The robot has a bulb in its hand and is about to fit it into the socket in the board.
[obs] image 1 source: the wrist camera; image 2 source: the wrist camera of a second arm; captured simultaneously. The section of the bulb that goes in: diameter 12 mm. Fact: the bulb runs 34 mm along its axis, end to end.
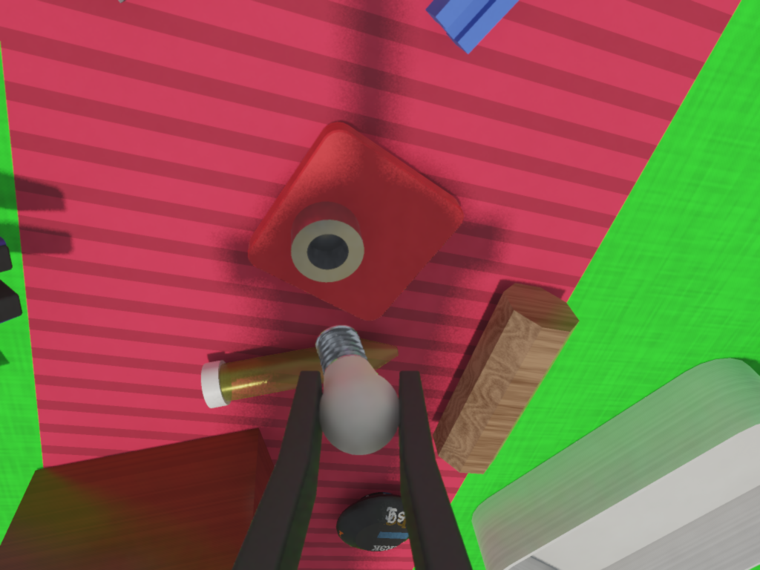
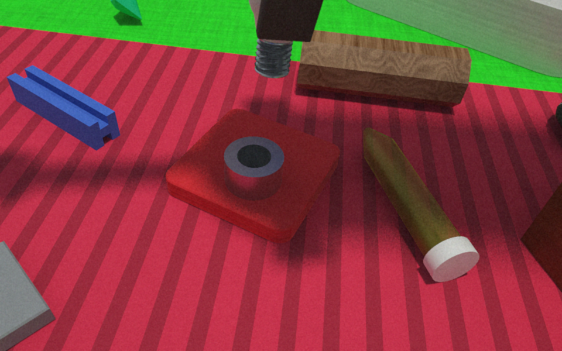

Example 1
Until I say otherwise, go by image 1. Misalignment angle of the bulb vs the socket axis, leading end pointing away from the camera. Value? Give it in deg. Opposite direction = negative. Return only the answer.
-5
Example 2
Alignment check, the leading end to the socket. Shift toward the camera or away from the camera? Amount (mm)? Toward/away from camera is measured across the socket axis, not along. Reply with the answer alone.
Toward, 5 mm
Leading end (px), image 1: [337, 340]
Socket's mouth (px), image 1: [327, 252]
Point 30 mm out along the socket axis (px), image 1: [333, 308]
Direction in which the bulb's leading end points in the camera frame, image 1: [-0.28, -0.61, 0.74]
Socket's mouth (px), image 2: [254, 155]
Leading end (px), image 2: [271, 71]
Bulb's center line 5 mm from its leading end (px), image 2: [273, 57]
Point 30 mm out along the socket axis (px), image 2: [256, 92]
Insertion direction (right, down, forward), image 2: [-0.07, 0.70, 0.71]
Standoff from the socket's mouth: 38 mm
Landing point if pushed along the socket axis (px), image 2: [266, 154]
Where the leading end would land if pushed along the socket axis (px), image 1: [329, 264]
